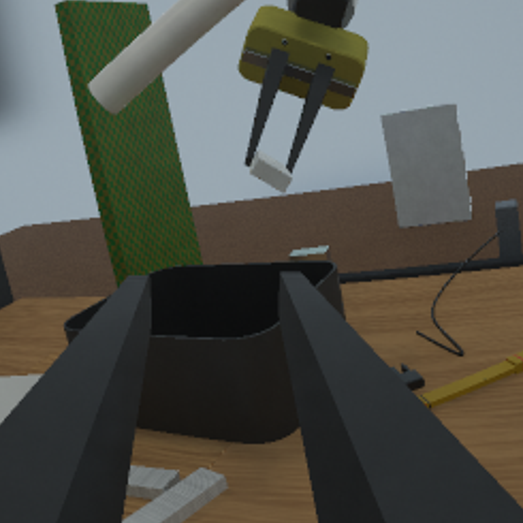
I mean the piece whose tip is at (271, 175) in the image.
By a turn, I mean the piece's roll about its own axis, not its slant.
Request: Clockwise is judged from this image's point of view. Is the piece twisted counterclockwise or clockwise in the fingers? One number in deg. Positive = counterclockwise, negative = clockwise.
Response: -12
